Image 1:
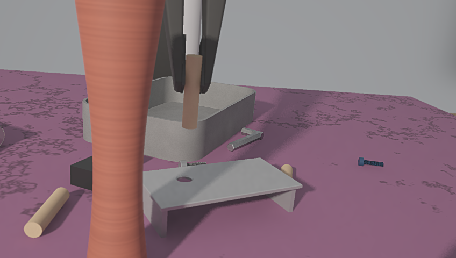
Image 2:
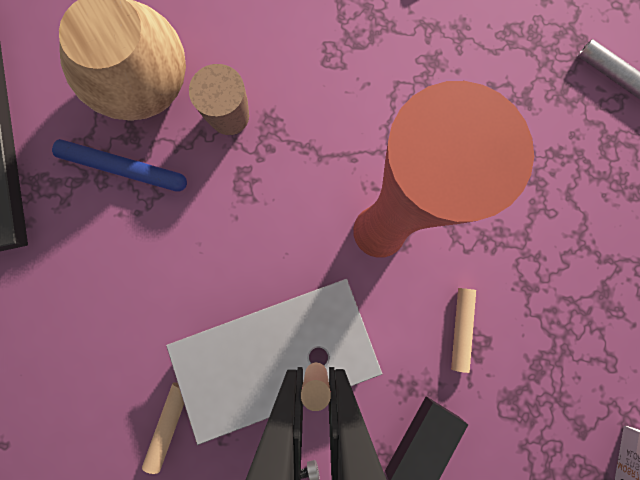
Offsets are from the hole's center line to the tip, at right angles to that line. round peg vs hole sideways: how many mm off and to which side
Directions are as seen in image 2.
1.1 mm, left
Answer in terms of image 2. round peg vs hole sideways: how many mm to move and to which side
1.1 mm, right
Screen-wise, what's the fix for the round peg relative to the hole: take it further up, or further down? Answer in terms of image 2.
Take it further up on the screen.
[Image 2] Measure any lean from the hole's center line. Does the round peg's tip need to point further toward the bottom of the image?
No
